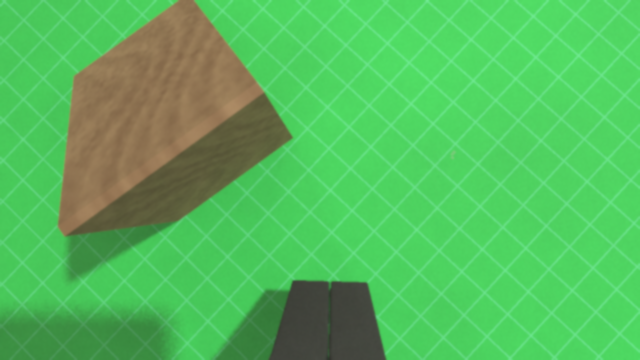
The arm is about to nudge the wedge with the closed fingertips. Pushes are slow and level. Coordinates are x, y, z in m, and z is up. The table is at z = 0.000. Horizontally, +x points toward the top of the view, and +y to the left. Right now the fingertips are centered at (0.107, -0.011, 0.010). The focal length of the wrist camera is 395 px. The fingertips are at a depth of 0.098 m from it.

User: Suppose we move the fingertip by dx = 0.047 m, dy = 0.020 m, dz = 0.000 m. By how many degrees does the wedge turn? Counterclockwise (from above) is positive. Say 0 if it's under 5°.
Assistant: 28

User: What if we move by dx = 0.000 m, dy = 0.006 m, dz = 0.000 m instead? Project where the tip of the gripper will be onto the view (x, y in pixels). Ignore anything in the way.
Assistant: (306, 313)

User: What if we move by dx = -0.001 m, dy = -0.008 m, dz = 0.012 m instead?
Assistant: (366, 335)
